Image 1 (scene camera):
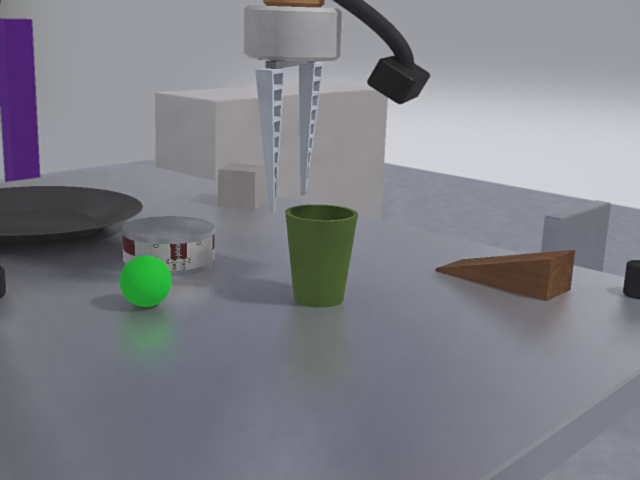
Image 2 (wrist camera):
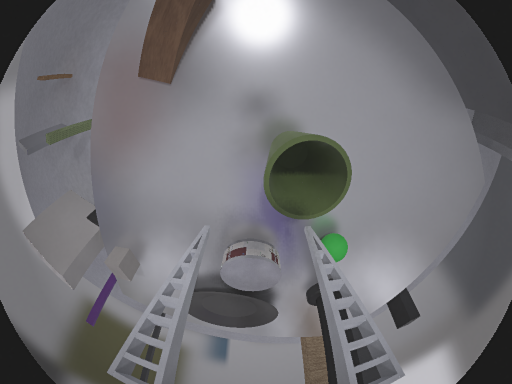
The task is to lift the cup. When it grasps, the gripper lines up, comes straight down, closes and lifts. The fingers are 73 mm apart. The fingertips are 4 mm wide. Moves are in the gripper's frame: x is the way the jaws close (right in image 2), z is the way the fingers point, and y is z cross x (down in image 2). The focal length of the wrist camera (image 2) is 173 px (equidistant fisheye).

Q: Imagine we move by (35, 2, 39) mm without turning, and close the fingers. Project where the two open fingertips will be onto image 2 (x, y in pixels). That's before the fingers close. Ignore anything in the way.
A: (256, 203) and (328, 203)

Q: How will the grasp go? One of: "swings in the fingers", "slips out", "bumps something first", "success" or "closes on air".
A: closes on air

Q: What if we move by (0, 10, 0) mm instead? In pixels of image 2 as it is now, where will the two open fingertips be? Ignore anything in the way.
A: (212, 236) and (302, 237)

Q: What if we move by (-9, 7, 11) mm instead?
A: (204, 225) and (290, 226)

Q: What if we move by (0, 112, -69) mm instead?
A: (220, 349) and (292, 349)

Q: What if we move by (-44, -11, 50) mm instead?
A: (180, 186) and (250, 186)
